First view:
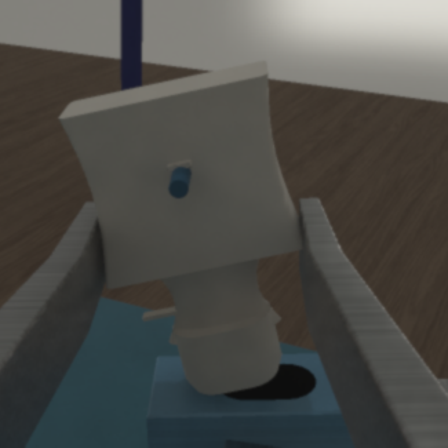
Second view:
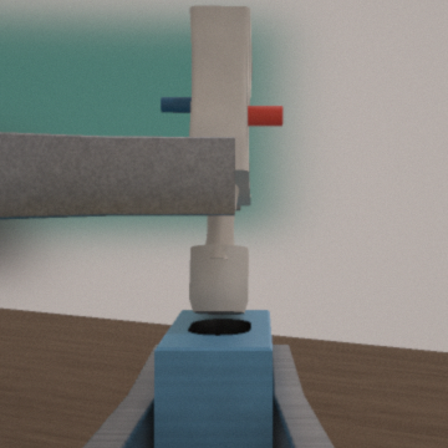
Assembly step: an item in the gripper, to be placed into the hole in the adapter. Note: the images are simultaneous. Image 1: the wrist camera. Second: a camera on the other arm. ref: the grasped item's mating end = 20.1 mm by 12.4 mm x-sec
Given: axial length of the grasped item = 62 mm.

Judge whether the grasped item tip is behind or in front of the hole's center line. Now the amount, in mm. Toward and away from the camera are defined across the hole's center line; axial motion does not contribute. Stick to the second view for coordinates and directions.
6.2 mm behind

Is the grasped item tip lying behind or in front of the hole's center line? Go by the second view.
Behind

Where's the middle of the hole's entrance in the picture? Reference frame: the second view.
(220, 326)

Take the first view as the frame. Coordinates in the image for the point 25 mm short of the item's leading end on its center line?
(208, 265)

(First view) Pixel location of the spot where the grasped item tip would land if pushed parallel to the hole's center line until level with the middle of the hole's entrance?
(236, 383)

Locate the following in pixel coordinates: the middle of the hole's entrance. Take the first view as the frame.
(266, 381)

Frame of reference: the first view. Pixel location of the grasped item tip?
(236, 375)

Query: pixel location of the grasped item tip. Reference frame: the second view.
(219, 313)

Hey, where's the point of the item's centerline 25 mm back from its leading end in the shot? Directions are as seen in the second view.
(221, 199)

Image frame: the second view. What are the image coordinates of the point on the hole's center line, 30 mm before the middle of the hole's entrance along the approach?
(220, 182)

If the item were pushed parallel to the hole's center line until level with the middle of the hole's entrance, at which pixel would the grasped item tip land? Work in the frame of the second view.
(219, 321)

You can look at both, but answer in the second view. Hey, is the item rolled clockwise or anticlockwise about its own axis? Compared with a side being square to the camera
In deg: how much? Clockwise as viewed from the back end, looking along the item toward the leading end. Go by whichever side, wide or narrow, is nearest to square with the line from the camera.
3.1° clockwise

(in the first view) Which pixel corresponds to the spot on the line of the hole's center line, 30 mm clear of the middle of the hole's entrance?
(265, 246)

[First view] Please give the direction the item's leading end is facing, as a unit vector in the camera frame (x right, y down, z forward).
[0.21, 0.95, 0.23]

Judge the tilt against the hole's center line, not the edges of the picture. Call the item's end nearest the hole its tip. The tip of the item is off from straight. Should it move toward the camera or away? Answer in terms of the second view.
away

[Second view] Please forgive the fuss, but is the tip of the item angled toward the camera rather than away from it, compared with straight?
Yes
